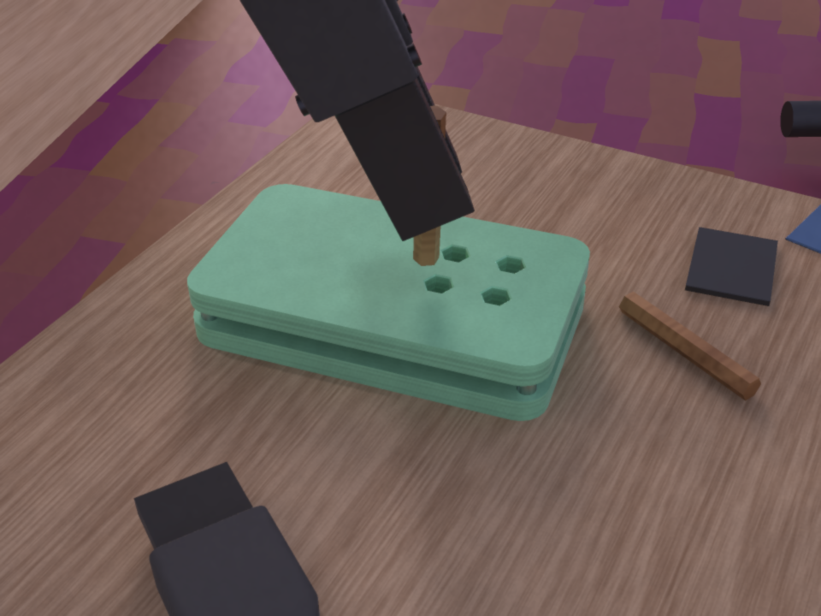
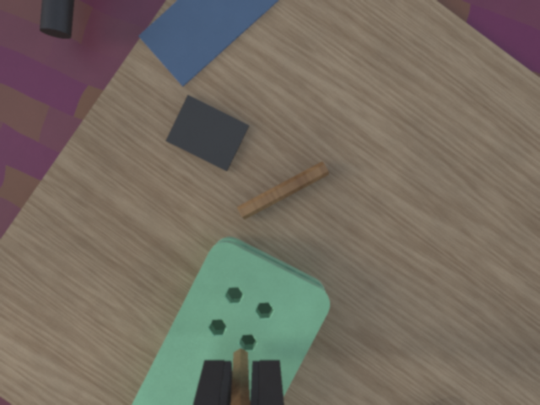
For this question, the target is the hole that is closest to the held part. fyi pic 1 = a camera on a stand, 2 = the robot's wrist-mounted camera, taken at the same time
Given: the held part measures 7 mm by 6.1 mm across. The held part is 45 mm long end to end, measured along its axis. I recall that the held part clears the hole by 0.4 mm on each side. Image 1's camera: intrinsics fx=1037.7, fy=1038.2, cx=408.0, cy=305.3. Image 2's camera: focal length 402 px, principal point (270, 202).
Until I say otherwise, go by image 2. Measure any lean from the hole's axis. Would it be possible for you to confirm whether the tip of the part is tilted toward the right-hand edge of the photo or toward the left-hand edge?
It is tilted toward the left-hand edge.
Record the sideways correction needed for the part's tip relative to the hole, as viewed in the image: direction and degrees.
Right, 4°
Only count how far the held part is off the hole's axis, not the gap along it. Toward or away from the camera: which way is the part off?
Away from the camera
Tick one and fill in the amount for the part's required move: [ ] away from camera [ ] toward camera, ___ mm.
Toward camera, 3.4 mm
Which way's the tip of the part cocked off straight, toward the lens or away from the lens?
Away
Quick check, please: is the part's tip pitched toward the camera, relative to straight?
No
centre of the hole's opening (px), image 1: (438, 283)
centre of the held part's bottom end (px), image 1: (426, 258)
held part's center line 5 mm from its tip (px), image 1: (426, 243)
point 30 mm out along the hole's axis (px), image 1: (439, 188)
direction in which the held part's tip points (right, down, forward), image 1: [-0.02, 0.73, 0.68]
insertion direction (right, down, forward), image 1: [0.01, 0.78, 0.62]
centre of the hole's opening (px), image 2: (247, 342)
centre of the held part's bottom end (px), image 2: (240, 356)
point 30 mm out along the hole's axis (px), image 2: (242, 375)
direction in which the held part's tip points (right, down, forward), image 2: [-0.07, -0.03, 1.00]
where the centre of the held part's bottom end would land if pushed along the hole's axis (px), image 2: (241, 349)
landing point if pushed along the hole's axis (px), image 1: (426, 278)
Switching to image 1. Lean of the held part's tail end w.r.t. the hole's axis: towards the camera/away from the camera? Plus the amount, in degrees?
4 deg towards
